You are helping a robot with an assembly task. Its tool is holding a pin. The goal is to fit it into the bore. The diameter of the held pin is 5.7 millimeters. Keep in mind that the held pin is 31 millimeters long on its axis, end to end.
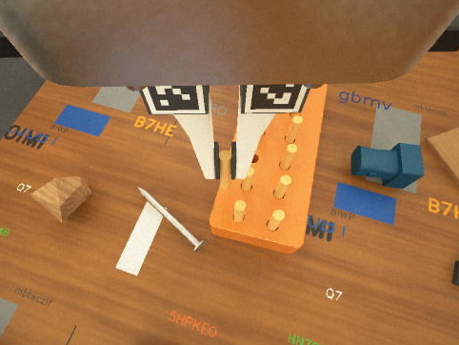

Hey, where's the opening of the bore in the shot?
(253, 158)

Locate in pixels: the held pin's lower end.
(225, 184)

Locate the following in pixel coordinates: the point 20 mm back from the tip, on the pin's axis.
(225, 167)

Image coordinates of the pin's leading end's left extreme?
(220, 183)

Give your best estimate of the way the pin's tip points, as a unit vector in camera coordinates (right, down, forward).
[0.01, 0.37, 0.93]

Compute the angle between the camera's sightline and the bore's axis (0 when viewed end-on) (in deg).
30

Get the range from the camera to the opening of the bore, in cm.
16.6 cm

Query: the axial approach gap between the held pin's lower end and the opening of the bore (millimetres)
10.9

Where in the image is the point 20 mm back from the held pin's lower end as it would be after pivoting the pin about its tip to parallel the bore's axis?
(225, 167)

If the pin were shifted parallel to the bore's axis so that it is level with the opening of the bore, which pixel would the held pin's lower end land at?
(225, 191)

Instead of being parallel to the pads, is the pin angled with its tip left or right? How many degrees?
0 deg

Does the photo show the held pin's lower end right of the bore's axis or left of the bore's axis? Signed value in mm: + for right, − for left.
-14.8

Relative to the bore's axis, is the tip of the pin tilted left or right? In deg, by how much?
0 deg

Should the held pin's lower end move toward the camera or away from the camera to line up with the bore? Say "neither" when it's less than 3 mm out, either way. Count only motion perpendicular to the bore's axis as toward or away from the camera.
away

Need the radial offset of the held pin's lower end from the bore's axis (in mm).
28.7
